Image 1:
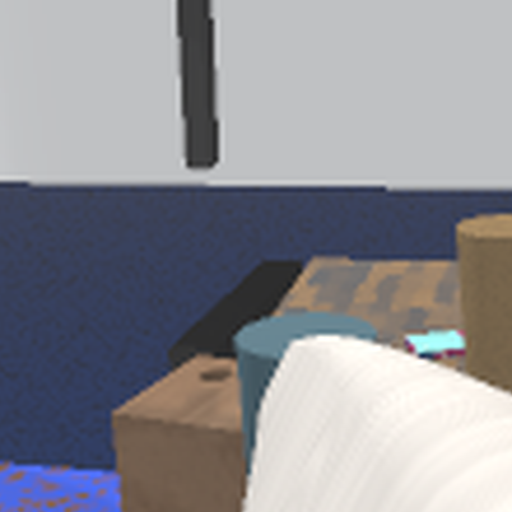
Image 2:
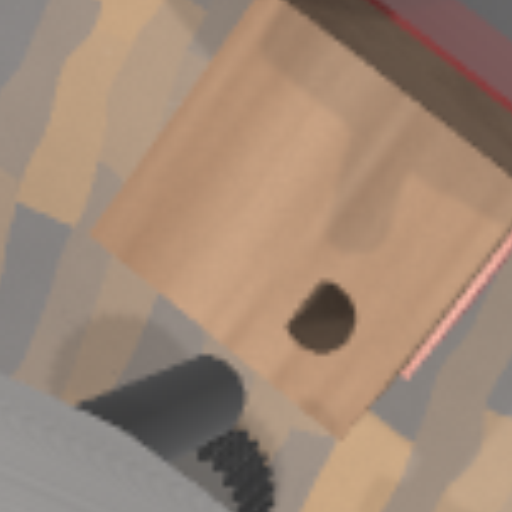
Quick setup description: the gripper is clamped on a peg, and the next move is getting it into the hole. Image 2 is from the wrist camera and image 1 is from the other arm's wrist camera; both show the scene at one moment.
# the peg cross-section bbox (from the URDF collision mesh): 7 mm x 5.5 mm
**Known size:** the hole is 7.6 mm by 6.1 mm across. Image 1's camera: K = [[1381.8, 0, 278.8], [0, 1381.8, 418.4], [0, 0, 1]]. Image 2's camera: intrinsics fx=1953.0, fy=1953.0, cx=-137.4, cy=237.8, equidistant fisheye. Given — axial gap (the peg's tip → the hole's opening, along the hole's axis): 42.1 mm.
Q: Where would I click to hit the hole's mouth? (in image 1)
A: [218, 375]

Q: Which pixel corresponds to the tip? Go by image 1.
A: [204, 165]

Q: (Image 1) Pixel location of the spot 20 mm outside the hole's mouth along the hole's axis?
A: [210, 278]

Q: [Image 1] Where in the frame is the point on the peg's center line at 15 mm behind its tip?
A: [200, 85]

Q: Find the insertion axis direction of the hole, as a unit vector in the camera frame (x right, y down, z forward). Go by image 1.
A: [0.06, 0.92, 0.38]

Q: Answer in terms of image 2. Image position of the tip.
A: [205, 396]

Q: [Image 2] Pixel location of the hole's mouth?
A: [319, 316]

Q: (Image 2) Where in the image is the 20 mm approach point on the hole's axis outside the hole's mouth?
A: [273, 352]

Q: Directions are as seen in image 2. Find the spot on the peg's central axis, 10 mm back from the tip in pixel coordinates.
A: [168, 413]

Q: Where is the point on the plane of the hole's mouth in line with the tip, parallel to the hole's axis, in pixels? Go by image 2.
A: [316, 311]

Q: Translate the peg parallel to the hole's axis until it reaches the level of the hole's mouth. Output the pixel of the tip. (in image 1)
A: [220, 376]

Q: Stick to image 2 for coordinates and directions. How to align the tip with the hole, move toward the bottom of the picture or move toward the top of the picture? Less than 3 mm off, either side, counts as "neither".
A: neither

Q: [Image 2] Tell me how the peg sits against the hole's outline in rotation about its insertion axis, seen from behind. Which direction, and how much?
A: Counterclockwise, 9 degrees

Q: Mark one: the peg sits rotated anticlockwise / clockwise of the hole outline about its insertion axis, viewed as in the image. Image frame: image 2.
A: anticlockwise

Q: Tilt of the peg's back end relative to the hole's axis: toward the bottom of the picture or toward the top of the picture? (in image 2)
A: Up

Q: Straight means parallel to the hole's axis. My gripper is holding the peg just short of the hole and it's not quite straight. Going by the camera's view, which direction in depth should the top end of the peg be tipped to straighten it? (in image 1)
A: Away from the camera

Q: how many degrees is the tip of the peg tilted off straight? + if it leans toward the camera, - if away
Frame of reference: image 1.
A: -4°
